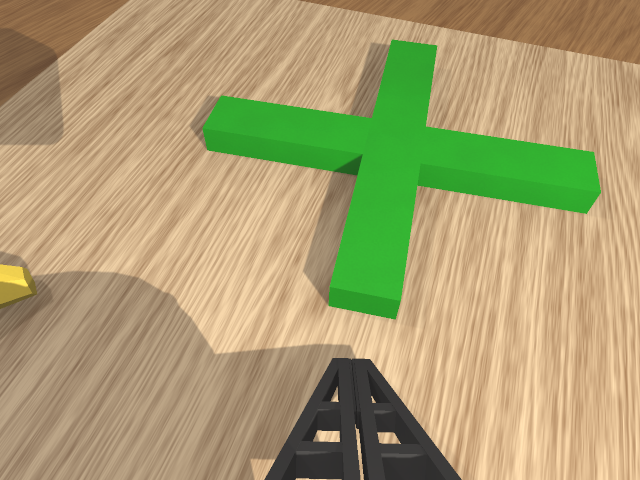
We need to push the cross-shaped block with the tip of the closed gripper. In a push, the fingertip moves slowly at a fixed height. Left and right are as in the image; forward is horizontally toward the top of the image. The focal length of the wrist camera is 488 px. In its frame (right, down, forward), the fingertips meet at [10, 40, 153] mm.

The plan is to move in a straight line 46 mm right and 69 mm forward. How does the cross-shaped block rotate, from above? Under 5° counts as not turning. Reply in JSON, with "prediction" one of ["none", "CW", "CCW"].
{"prediction": "CCW"}

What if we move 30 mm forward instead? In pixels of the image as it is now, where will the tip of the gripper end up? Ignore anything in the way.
[347, 284]

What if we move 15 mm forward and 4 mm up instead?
[350, 316]
